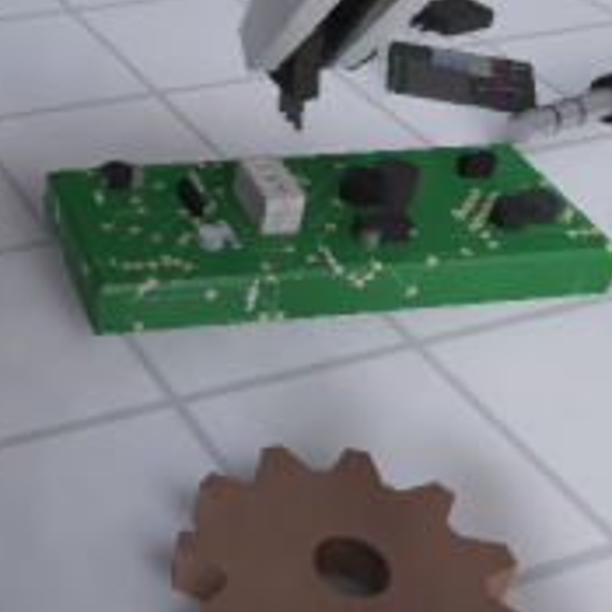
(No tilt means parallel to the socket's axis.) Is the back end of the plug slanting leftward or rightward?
It slants leftward.
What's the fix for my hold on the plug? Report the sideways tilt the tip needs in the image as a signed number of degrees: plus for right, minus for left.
-7°
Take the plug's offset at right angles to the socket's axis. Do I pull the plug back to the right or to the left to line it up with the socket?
left
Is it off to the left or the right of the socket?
right
